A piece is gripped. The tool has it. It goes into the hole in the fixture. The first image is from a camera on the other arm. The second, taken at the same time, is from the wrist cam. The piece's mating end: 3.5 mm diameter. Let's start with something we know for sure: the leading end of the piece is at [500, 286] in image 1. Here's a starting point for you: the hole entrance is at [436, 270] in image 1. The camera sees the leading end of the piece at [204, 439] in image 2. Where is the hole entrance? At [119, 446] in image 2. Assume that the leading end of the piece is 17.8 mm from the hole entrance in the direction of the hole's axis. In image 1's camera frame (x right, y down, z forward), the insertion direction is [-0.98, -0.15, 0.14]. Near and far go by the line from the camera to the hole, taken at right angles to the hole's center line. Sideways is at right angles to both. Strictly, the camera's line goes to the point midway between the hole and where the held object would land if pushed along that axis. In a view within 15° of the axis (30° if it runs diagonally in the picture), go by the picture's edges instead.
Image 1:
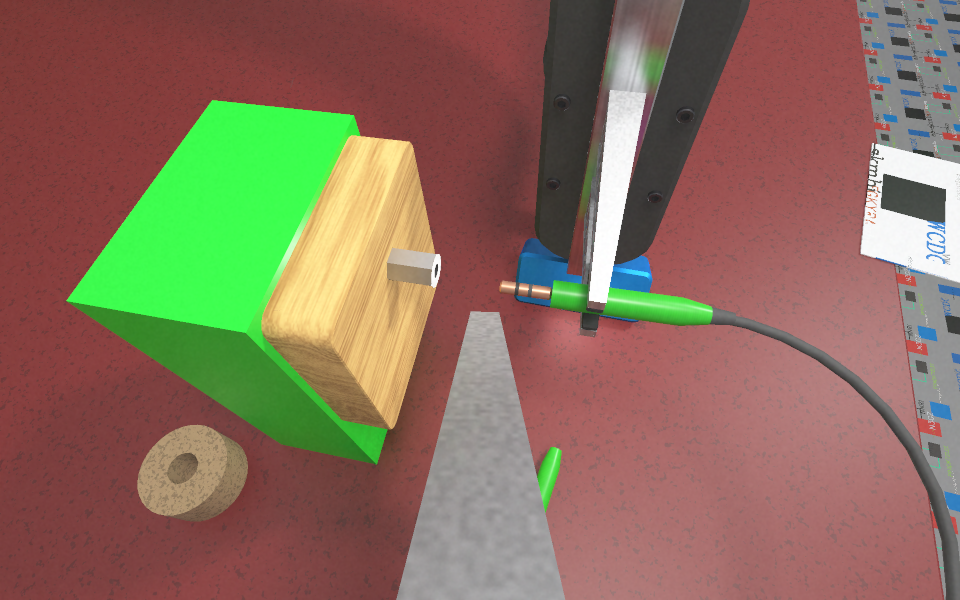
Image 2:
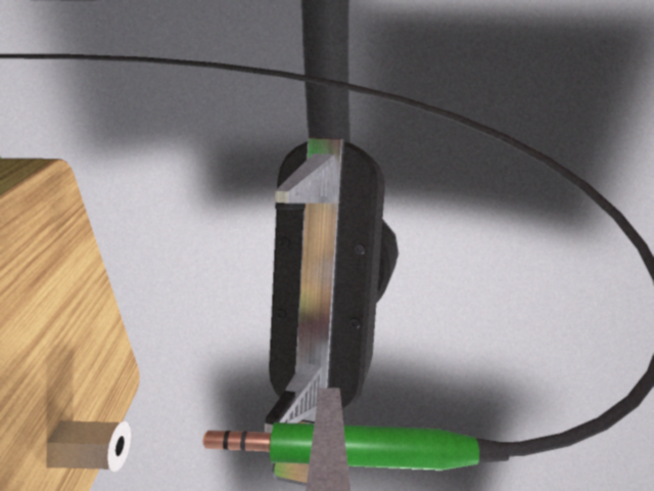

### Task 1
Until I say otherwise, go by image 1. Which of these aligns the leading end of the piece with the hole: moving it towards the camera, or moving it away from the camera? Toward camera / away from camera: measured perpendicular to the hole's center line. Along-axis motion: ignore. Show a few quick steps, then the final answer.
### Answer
Image 1: tip at [500, 286], hole at [436, 270]
Image 2: tip at [204, 439], hole at [119, 446]
Let g be the gap along the axis, d the offset away from image 1's camera, and s the offset downward in image 1
s ≈ 1.7 mm
In image 1 it looks 17.6 mm out along the axis: 0.97 g + 0.23 d = 17.6
In image 2 it looks 15.6 mm out along the axis: 0.91 g - 0.41 d = 15.6
Solving: g = 17.8 mm, d = 1.5 mm
Answer: Towards

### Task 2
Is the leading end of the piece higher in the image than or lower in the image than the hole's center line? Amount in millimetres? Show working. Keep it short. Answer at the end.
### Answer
Tip at [500, 286], hole at [436, 270]
Gap along the axis ≈ 17.8 mm
Pushed straight in, it lands at [436, 277]
Its miss has a component of 6.2 px down in the image
Scale that way ≈ 3.65 px/mm
Offset = 6.2 / 3.65 = 1.7 mm
Answer: Lower, 1.7 mm
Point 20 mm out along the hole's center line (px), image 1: [508, 281]
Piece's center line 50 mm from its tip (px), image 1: [691, 313]
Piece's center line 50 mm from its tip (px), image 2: [453, 449]
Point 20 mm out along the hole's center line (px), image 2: [216, 448]
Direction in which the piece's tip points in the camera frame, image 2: [-1.00, -0.02, 0.04]
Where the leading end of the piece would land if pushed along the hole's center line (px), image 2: [118, 436]

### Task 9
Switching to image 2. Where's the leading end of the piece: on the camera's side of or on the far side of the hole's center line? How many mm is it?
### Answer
Camera's side, 1.5 mm

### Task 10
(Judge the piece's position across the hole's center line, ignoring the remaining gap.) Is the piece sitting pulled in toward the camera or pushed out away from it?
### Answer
Pulled in toward the camera, 1.5 mm.
